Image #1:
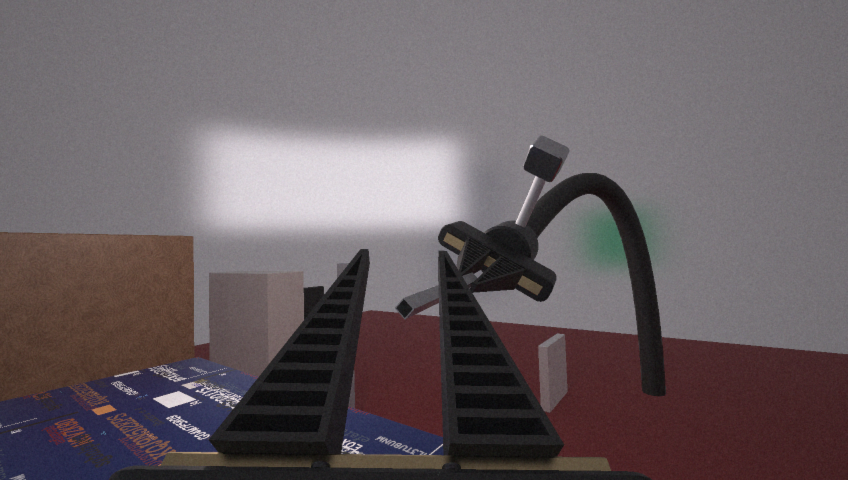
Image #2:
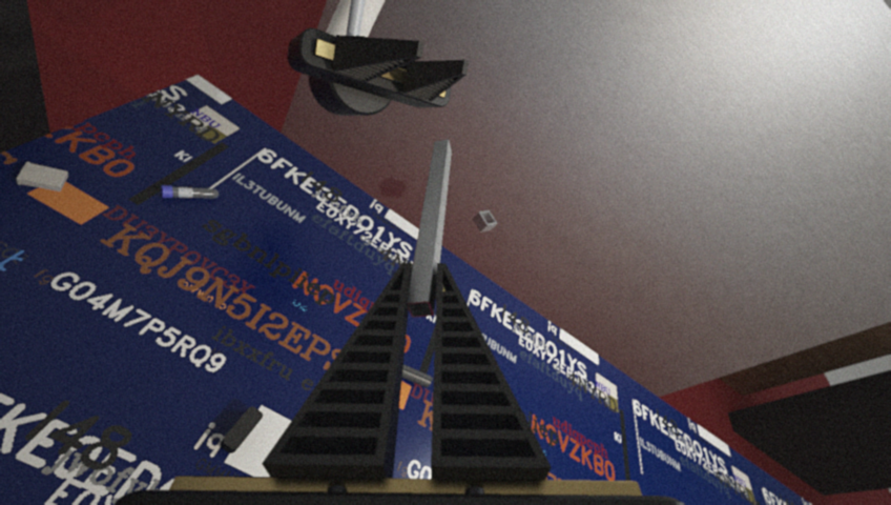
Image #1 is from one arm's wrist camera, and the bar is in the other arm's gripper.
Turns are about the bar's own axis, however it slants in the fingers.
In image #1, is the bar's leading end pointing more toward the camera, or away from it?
toward
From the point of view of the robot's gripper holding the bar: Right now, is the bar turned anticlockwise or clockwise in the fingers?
anticlockwise
